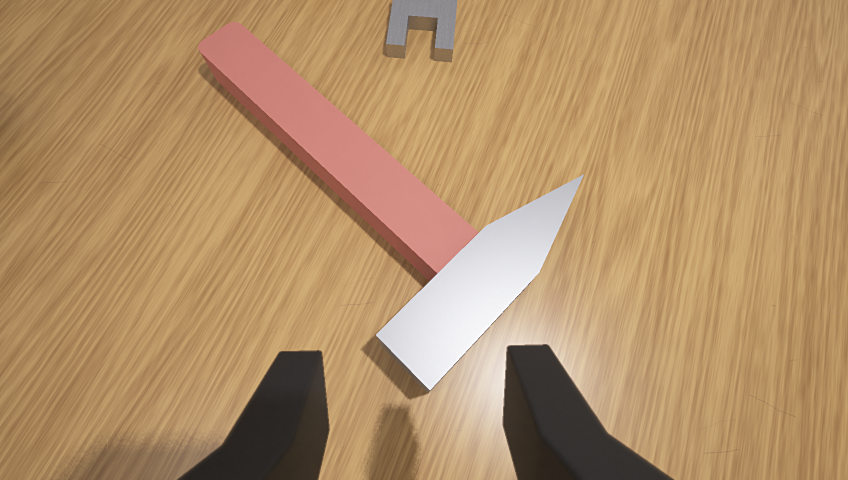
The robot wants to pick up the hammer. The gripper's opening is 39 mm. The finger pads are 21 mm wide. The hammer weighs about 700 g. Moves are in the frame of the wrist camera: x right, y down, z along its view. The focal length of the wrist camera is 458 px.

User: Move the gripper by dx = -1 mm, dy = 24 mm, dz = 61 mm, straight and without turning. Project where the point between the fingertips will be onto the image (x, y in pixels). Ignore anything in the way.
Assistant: (415, 399)

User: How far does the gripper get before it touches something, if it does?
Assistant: All the way
